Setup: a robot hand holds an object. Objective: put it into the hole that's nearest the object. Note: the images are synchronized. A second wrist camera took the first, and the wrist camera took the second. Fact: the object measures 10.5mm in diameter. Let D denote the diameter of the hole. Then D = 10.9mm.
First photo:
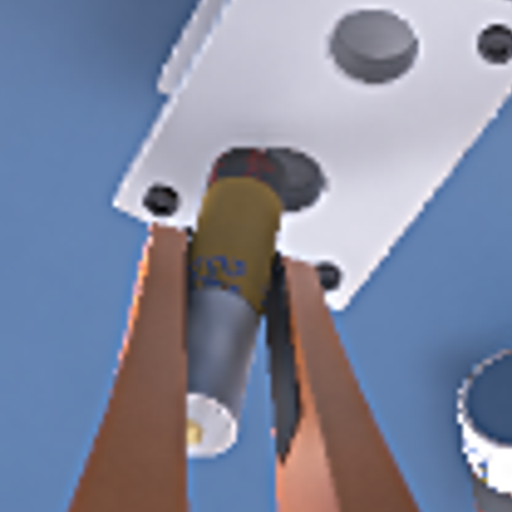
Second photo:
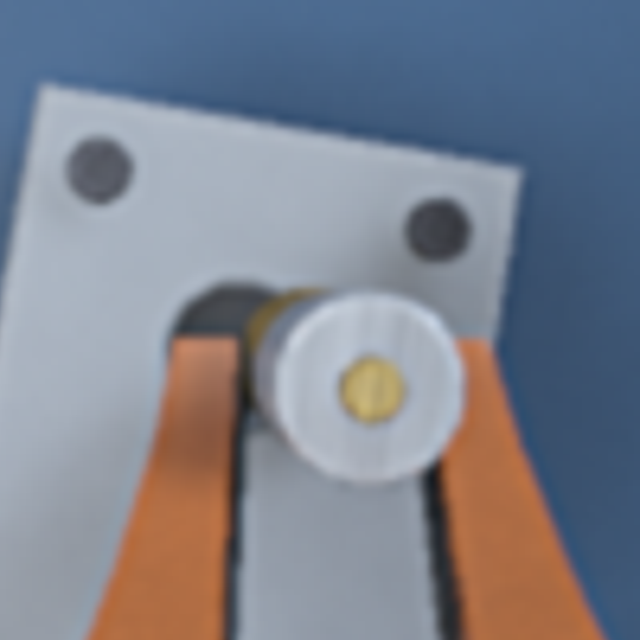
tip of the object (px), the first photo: (250, 176)
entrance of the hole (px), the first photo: (283, 182)
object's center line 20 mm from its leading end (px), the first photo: (225, 278)
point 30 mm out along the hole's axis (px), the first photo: (249, 342)
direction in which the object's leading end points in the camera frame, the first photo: [0.19, -0.54, 0.82]
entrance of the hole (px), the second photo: (239, 358)
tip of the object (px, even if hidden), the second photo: (303, 359)
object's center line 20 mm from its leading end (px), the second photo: (329, 371)
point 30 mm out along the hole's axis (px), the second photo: (267, 376)
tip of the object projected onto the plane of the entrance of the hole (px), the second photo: (302, 359)
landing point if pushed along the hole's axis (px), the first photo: (251, 171)
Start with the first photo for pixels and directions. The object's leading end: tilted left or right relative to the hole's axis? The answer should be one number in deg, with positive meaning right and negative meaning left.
0
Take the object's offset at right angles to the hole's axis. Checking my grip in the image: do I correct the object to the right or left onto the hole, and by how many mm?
Right, 5 mm
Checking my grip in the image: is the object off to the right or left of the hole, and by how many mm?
Left, 5 mm
